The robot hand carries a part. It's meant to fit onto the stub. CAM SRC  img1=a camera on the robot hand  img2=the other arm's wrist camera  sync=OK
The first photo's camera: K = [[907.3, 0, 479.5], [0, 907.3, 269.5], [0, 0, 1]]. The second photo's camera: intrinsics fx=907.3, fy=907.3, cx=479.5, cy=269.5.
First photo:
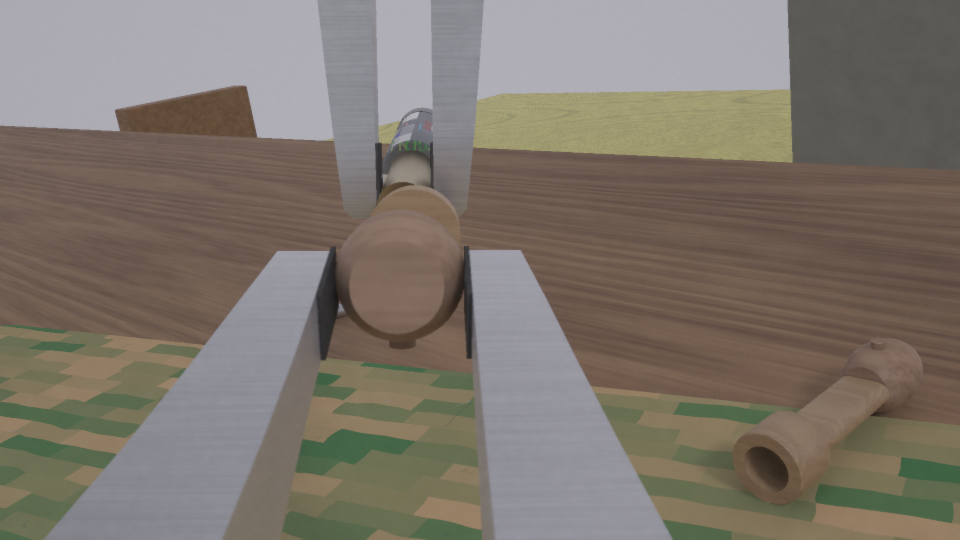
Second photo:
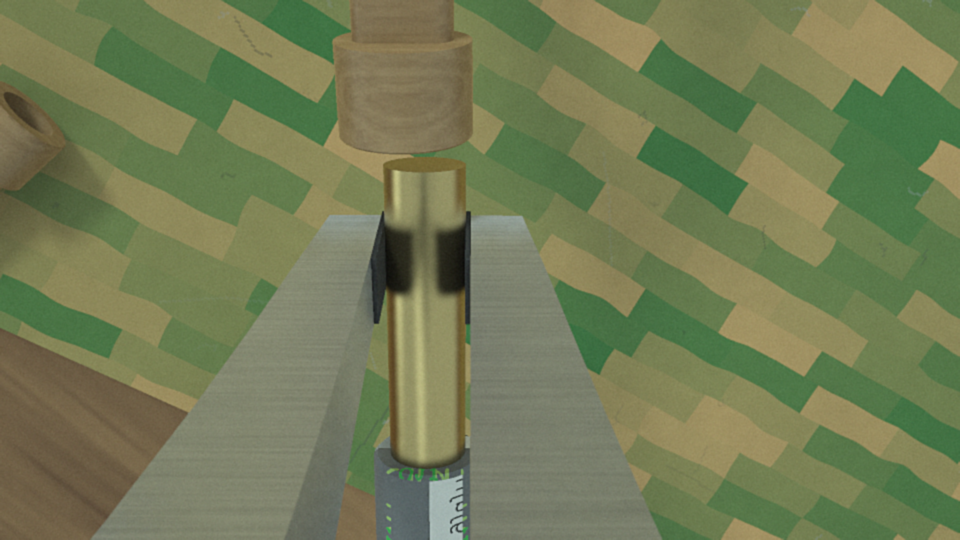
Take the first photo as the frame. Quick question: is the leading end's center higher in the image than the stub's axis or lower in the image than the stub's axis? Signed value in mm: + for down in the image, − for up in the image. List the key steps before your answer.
Leading end at (415,229), stub at (403,208)
Gap along the axis ≈ 3.3 mm
Pushed straight on, it lands at (416,225)
Its miss has a component of 17.6 px down in the image
Scale that way ≈ 4.66 px/mm
Offset = 17.6 / 4.66 = 3.8 mm
Answer: 3.8
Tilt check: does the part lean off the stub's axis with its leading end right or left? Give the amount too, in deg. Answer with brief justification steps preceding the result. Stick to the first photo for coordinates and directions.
Leading end at (415,229)
50 mm back along its center line: (404,265)
If it were straight, that would be at (402,306)
The difference has a component of 2.7 px right
At about 6.55 px/mm, that's 2.7 / 6.55 = 0.4 mm
Its tail end leans asin(0.4 / 50) = 0° that way
Answer: 0 deg
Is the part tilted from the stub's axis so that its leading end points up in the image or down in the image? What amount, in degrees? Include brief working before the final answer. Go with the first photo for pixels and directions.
Leading end at (415,229)
50 mm back along its center line: (404,265)
If it were straight, that would be at (402,306)
The difference has a component of 40.1 px up in the image
At about 6.25 px/mm, that's 40.1 / 6.25 = 6.4 mm
Its tail end leans asin(6.4 / 50) = 7° that way, so its leading end points down in the image
Answer: down, 7 deg
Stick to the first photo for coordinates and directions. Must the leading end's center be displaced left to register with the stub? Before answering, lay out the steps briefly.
Leading end at (415,229), stub at (403,208)
Gap along the axis ≈ 3.3 mm
Pushed straight on, it lands at (416,225)
Its miss has a component of 12.7 px right
Scale that way ≈ 4.78 px/mm
Offset = 12.7 / 4.78 = 2.7 mm
Answer: yes
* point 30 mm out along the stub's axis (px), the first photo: (394,244)
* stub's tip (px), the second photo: (424,164)
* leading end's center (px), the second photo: (406,135)
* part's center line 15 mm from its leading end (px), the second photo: (402,23)
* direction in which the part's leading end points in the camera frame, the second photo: [0.00, 0.91, 0.42]
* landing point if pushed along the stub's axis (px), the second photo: (406,159)
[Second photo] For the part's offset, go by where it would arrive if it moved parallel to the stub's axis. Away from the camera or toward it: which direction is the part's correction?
Toward the camera.
